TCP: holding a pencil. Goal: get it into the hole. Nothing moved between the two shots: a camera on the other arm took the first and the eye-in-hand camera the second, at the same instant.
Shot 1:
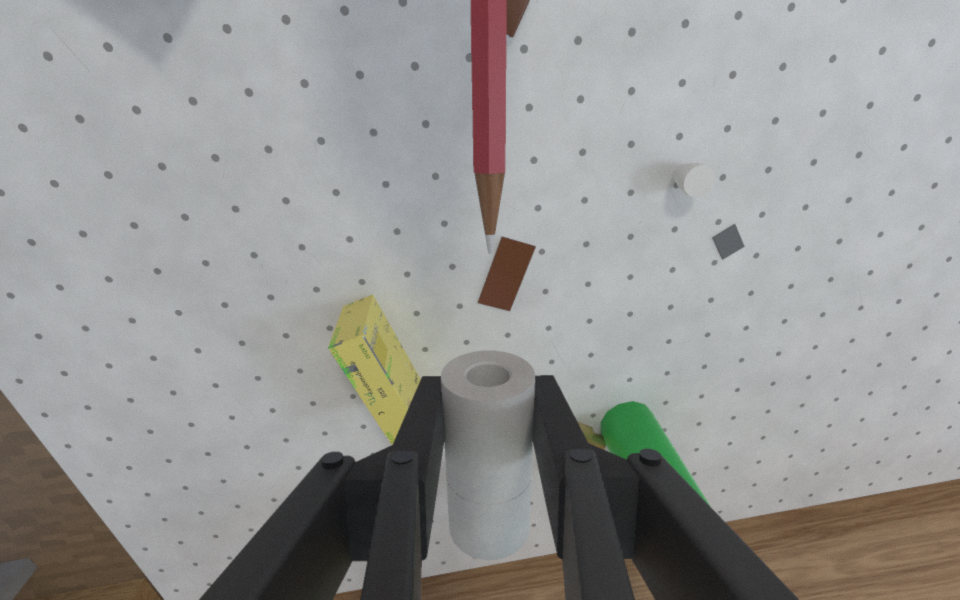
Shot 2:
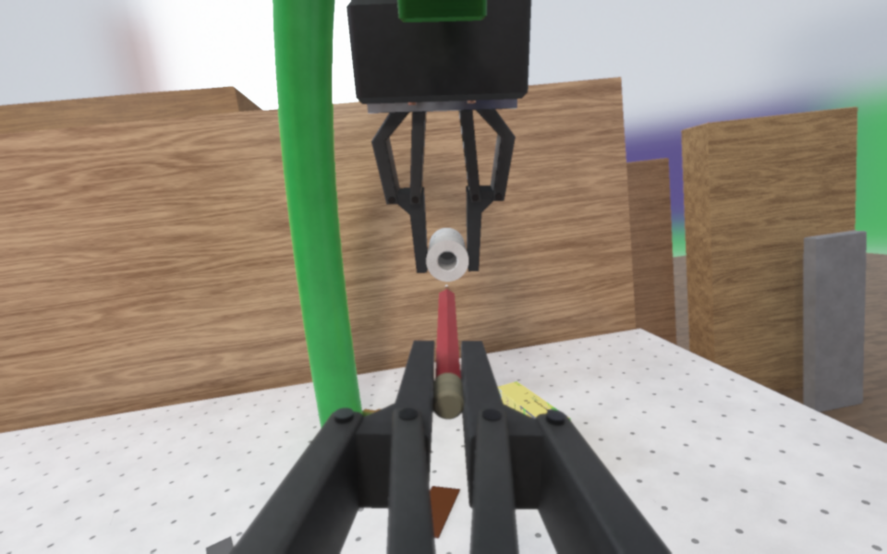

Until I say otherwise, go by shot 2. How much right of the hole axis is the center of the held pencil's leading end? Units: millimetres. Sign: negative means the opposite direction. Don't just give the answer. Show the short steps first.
Leading end at (446, 285), hole at (447, 261)
Gap along the axis ≈ 35.6 mm
Pushed straight in, it lands at (446, 271)
Its miss has a component of 1.2 px left
Scale that way ≈ 1.49 px/mm
Offset = 1.2 / 1.49 = 0.8 mm
So: -0.8

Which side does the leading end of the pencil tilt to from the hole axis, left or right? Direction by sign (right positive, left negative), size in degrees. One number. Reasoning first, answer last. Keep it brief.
Leading end at (446, 285)
50 mm back along its center line: (446, 314)
If it were straight, that would be at (447, 313)
The difference has a component of 0.1 px left
At about 2.08 px/mm, that's 0.1 / 2.08 = 0.0 mm
Its back end leans asin(0.0 / 50) = 0° that way
So: 0

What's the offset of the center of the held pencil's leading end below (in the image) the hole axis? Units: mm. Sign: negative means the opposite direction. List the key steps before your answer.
Leading end at (446, 285), hole at (447, 261)
Gap along the axis ≈ 35.6 mm
Pushed straight in, it lands at (446, 271)
Its miss has a component of 10.5 px down in the image
Scale that way ≈ 1.45 px/mm
Offset = 10.5 / 1.45 = 7.2 mm
So: 7.2

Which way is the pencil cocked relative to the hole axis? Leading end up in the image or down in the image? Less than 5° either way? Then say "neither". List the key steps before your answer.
Leading end at (446, 285)
50 mm back along its center line: (446, 314)
If it were straight, that would be at (447, 313)
The difference has a component of 1.2 px down in the image
At about 1.97 px/mm, that's 1.2 / 1.97 = 0.6 mm
Its back end leans asin(0.6 / 50) = 1° that way, so its leading end points up in the image
So: neither
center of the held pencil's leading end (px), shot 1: (490, 253)
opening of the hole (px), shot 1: (487, 373)
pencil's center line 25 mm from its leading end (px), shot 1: (489, 163)
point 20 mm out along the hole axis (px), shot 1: (487, 313)
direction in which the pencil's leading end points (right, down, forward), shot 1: [0.01, 0.93, 0.36]
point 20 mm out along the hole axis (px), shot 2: (447, 267)
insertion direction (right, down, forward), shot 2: [-0.01, -0.23, 0.97]
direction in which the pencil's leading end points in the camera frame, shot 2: [-0.01, -0.24, 0.97]
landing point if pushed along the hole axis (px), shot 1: (490, 361)
